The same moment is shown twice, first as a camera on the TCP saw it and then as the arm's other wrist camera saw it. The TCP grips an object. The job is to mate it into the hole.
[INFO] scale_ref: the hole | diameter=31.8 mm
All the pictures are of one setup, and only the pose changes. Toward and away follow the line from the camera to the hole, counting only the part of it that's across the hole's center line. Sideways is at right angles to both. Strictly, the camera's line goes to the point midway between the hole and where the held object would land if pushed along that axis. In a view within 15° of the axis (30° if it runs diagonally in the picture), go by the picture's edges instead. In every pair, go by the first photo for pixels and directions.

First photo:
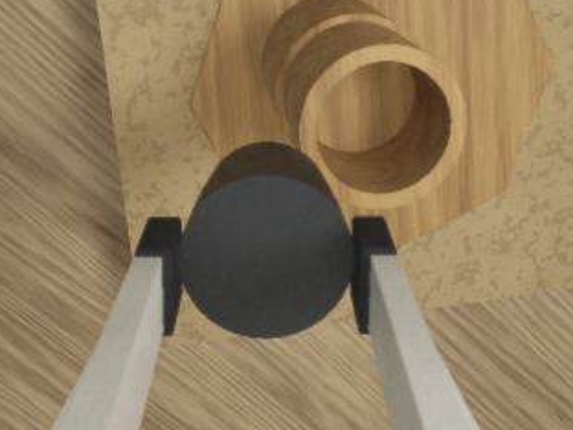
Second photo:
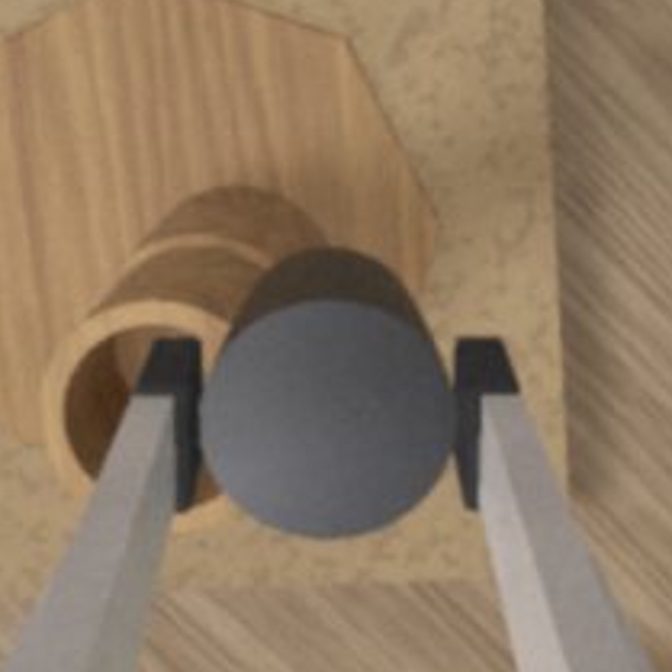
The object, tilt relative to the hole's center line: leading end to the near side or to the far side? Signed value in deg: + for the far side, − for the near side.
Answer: 4
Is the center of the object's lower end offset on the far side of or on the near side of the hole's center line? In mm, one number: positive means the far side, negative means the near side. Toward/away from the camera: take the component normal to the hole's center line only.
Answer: 2.0
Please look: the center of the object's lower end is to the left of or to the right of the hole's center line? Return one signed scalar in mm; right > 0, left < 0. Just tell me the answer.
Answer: -31.2
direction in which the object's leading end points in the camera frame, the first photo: [-0.04, -0.21, 0.98]

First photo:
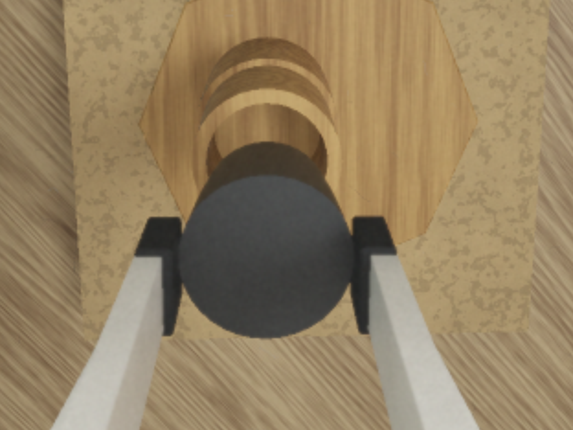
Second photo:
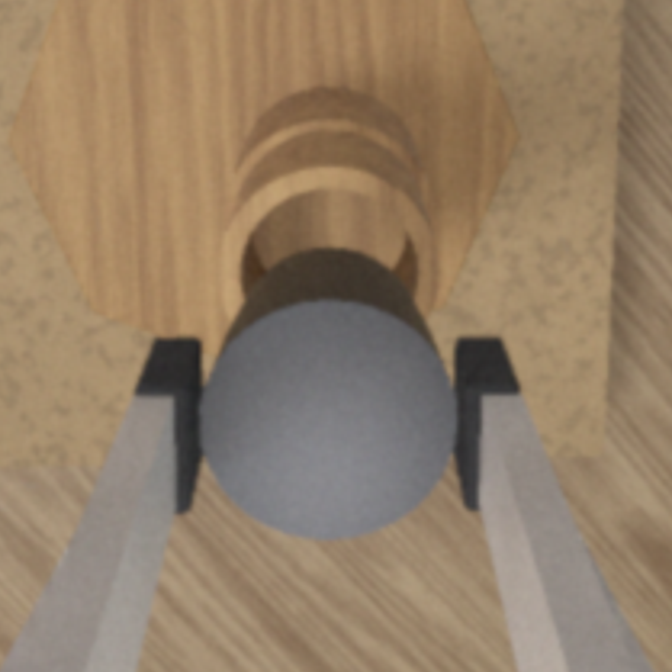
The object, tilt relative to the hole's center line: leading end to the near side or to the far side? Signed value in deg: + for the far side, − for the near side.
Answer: 0
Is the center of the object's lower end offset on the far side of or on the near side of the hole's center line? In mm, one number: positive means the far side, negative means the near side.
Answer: 0.0
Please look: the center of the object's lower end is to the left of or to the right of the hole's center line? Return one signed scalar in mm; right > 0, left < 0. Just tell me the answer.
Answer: 0.0
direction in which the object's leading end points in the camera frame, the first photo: [-0.04, -0.21, 0.98]

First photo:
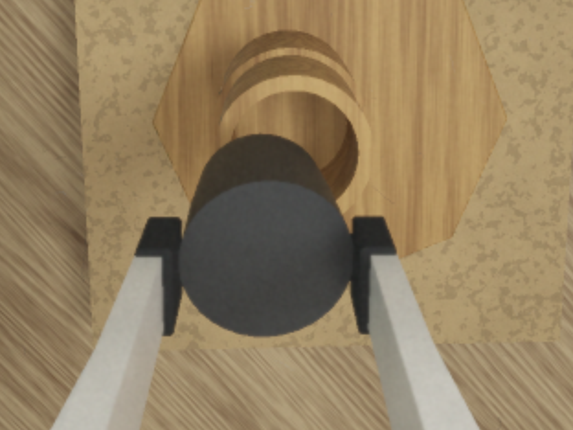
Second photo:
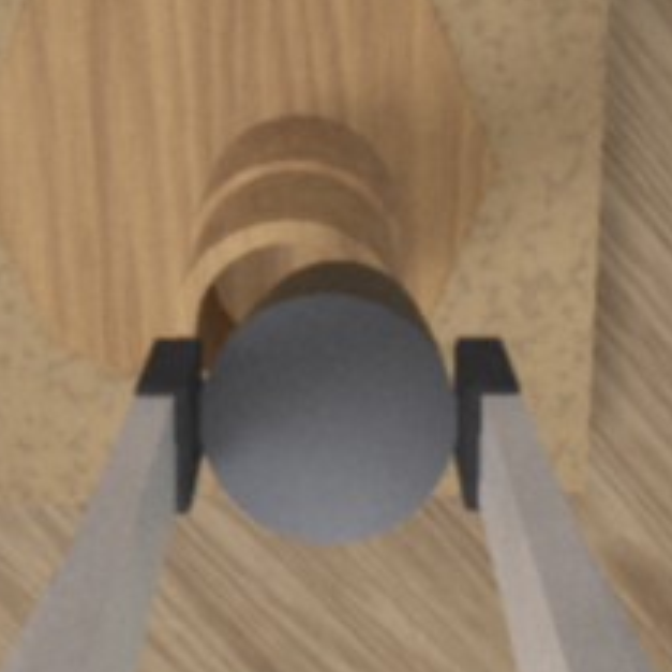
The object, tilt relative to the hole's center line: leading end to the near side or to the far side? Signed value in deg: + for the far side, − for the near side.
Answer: -7
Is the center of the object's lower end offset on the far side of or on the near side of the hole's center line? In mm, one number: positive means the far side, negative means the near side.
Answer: 3.7
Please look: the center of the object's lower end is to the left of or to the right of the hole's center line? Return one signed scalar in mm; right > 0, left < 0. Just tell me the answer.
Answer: -8.2
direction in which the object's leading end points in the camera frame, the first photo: [-0.09, -0.30, 0.95]

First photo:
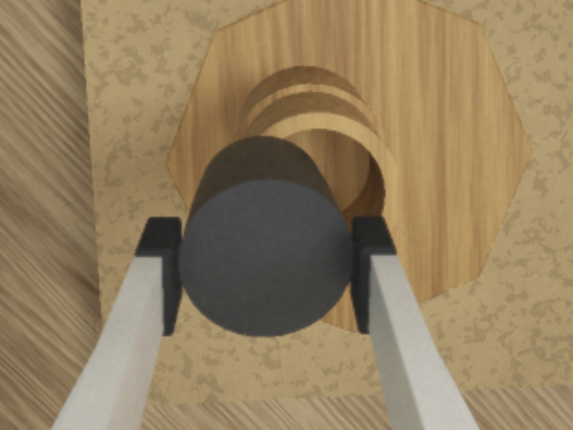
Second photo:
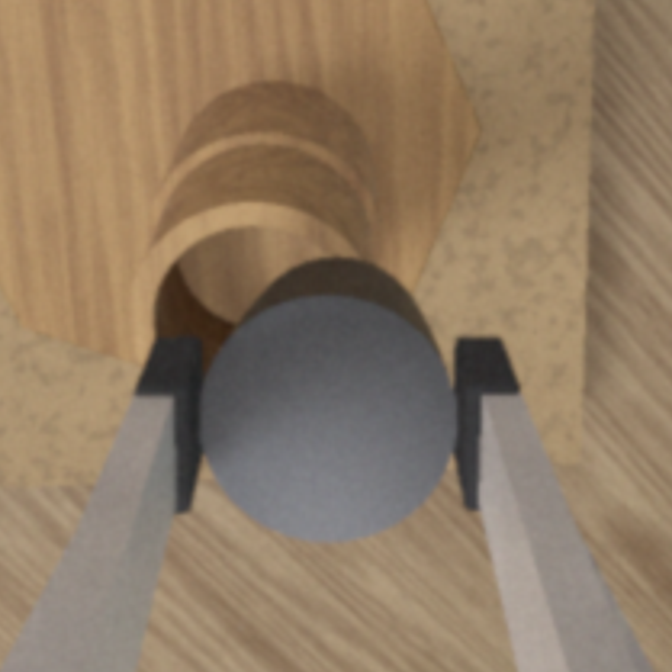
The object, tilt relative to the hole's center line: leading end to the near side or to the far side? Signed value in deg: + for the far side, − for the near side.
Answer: -8
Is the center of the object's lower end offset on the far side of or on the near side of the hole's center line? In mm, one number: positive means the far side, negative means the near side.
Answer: -3.1
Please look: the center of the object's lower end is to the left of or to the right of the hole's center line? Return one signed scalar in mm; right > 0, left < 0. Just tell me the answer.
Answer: -12.7
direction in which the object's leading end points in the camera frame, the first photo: [-0.08, -0.27, 0.96]

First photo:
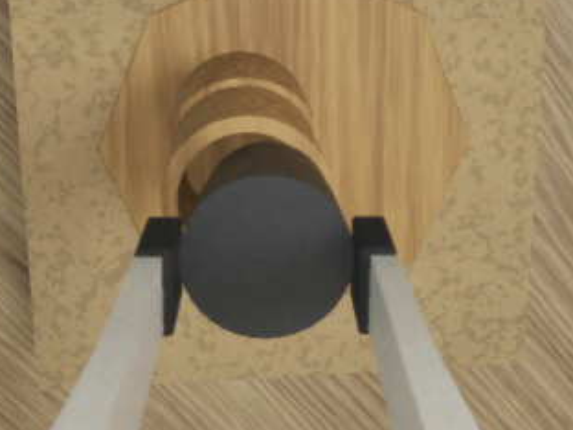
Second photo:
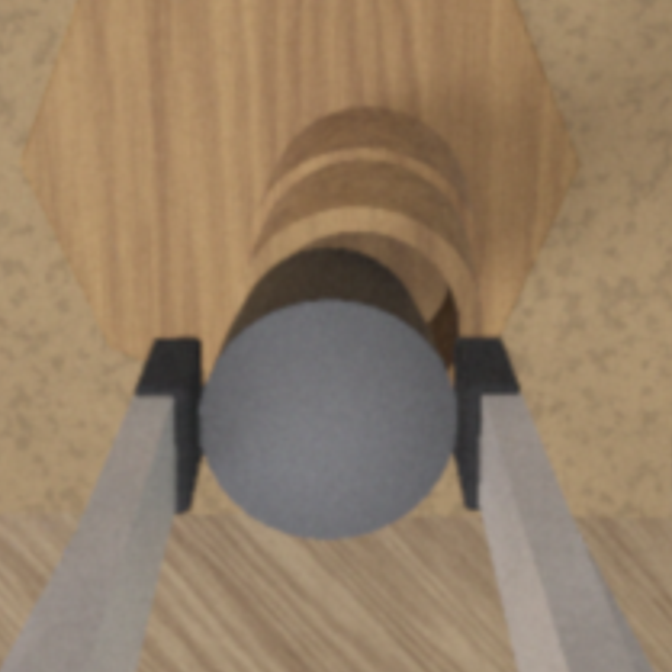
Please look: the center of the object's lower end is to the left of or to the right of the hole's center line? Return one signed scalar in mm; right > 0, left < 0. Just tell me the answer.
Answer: 4.3
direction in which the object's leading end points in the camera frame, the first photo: [-0.04, -0.21, 0.98]
